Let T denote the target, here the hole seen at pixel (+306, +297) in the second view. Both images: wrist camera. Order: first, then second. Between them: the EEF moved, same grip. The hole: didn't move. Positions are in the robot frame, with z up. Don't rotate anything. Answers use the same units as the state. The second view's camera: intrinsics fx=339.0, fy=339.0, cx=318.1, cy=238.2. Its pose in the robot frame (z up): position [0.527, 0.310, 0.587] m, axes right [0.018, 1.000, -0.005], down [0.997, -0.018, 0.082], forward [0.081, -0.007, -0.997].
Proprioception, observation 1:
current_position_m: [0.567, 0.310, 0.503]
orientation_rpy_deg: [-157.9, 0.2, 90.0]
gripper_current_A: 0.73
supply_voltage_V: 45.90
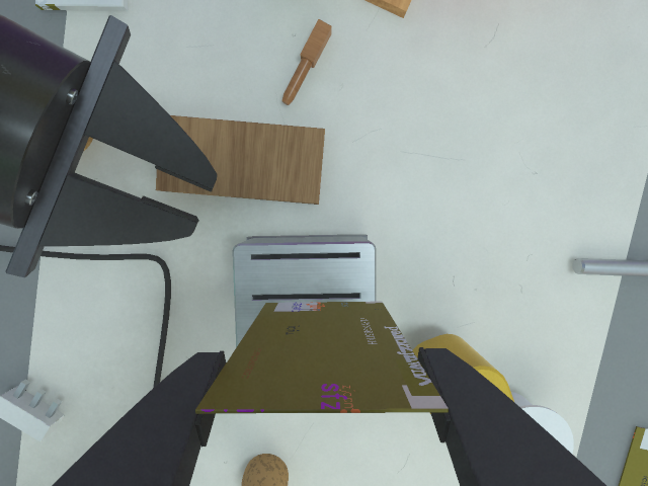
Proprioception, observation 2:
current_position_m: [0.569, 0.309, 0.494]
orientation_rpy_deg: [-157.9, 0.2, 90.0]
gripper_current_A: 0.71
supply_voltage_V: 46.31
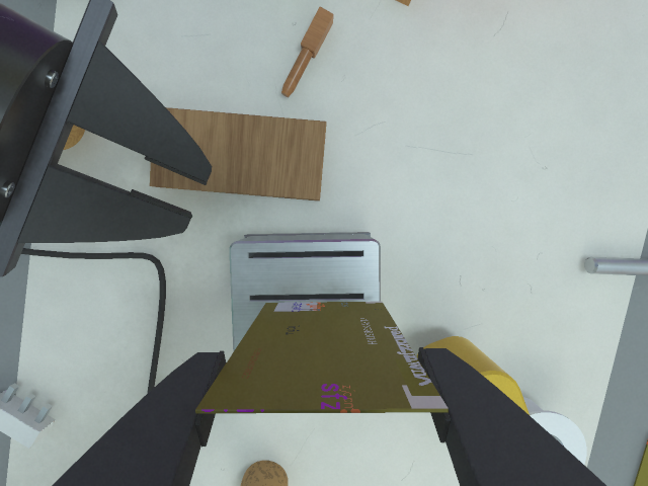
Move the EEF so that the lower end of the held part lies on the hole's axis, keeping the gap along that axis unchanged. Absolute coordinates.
[0.568, 0.301, 0.494]

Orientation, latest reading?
[-157.9, 0.2, 90.0]

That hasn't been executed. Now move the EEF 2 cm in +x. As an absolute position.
[0.589, 0.309, 0.494]
